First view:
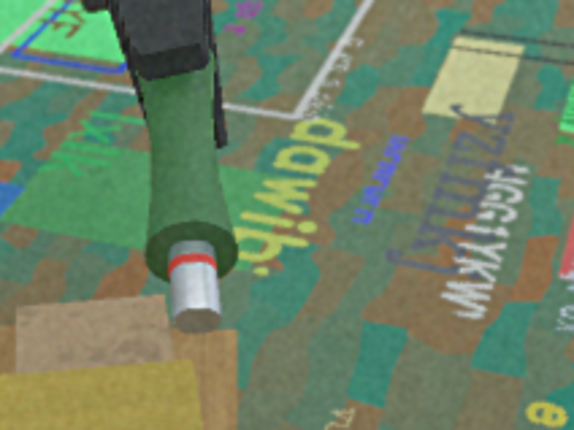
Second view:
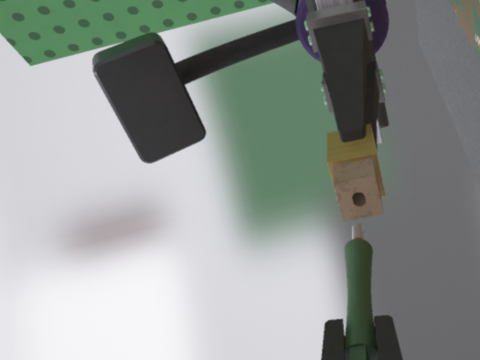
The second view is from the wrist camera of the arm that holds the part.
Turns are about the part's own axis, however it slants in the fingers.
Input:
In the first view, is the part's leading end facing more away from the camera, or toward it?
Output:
Toward
